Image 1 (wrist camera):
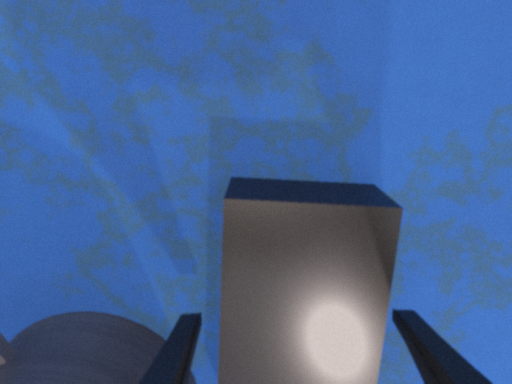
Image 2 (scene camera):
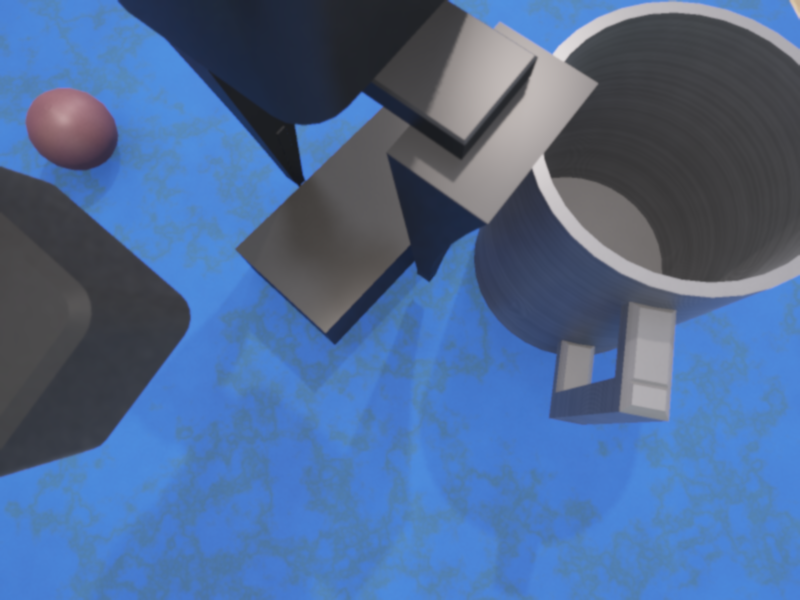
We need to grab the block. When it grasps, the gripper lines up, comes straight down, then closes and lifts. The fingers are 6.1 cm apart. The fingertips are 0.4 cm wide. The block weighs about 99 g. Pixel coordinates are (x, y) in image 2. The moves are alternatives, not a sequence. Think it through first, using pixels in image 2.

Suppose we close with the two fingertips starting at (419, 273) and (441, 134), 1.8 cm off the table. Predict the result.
Way in: clear.
The fingers overlap it by 1.0 cm from their tips.
They meet a corner or a slope.
That's too steep for friction to hold.
Answer: It slips out as the fingers close.

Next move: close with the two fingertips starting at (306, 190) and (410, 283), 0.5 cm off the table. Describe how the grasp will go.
Way in: clear.
The fingers overlap it by 2.3 cm from their tips.
Width at the pads: 4.6 cm
Once gripped, the pads press on it head-on.
Weight: about 99 g
Center of mass: (360, 225), 0.2 cm horizontally from the middle of where it's gripped
The pads can hold that.
Answer: It's held firmly, and lifts cleanly.

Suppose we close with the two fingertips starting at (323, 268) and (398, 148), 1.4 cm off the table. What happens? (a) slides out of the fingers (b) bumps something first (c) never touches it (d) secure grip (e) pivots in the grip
Way in: a finger hits the block at (321, 260).
Answer: b
